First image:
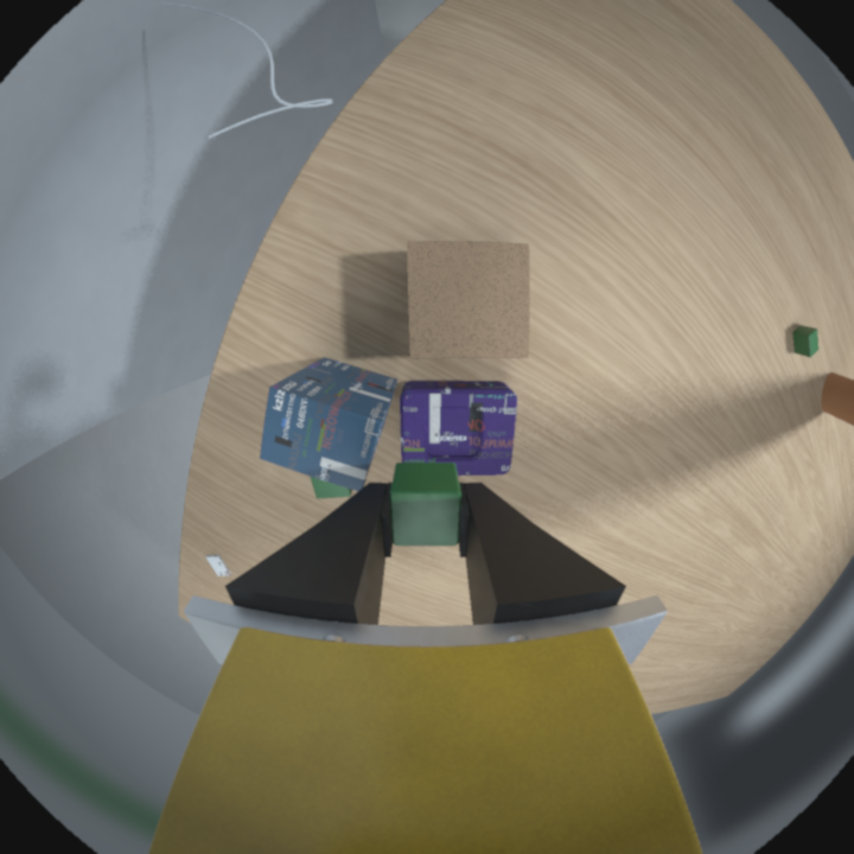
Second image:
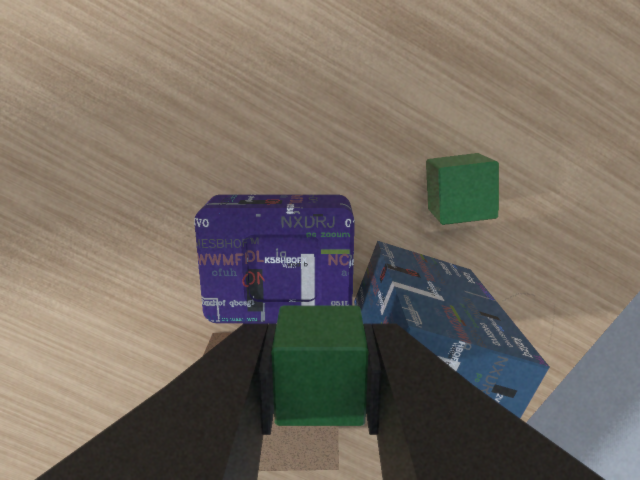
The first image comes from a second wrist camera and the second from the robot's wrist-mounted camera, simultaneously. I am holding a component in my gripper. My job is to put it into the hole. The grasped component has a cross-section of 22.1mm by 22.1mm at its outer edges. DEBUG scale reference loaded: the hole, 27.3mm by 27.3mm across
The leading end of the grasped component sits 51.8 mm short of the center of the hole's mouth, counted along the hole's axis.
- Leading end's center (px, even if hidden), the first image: (425, 488)
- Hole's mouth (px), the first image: (453, 434)
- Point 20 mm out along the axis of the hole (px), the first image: (457, 450)
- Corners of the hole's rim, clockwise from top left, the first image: (427, 409), (481, 409), (478, 458), (427, 458)
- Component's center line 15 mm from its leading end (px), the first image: (425, 510)
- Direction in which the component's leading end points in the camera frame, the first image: [0.00, -0.33, 0.95]
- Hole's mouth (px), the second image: (282, 272)
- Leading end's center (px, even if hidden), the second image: (320, 340)
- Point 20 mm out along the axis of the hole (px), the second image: (277, 294)
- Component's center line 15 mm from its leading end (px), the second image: (320, 372)
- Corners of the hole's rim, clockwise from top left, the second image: (245, 238), (317, 238), (317, 303), (248, 303)
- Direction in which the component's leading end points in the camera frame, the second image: [0.00, -0.33, 0.95]
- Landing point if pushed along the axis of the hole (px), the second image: (320, 268)
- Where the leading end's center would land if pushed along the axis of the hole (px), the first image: (425, 437)
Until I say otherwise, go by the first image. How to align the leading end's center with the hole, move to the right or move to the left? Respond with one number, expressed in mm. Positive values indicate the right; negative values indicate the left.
14.7
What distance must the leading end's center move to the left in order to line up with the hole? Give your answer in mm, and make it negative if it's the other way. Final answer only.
-14.7
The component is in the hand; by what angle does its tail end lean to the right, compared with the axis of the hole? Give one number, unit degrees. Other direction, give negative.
0
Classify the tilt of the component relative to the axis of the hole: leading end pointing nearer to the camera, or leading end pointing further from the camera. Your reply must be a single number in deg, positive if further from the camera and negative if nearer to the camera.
0
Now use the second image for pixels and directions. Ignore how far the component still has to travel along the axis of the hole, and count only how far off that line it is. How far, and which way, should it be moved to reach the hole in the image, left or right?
14.4 mm left
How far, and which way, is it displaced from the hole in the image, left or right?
14.4 mm right
